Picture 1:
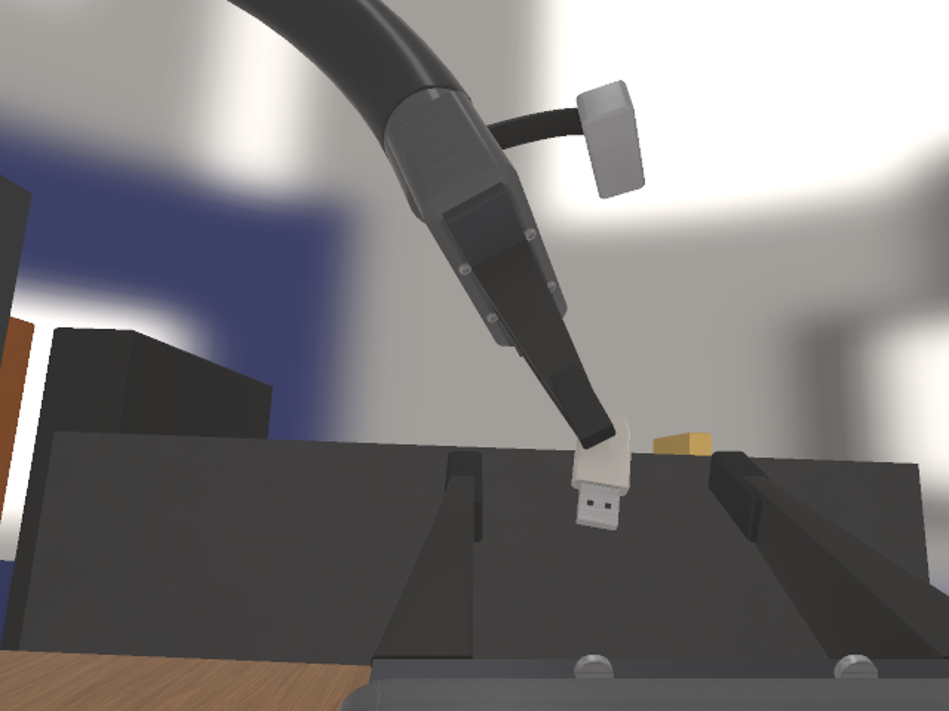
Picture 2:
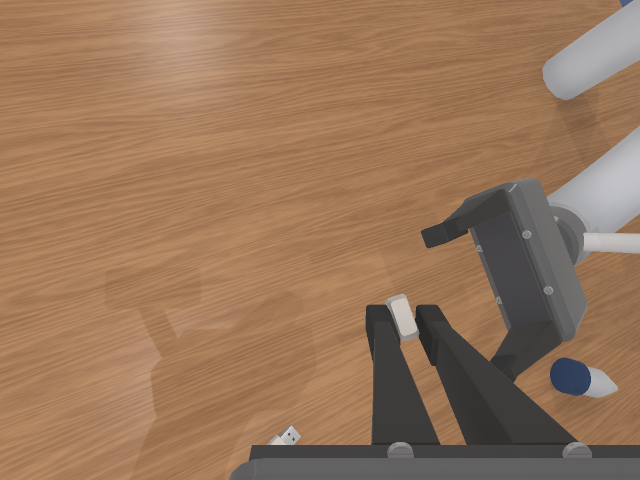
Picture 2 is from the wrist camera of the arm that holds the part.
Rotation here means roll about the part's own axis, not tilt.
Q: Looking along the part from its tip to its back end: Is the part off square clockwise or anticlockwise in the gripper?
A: clockwise
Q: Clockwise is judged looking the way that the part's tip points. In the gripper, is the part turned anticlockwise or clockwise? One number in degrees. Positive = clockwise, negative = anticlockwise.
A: -17
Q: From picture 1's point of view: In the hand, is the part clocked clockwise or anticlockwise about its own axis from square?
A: clockwise
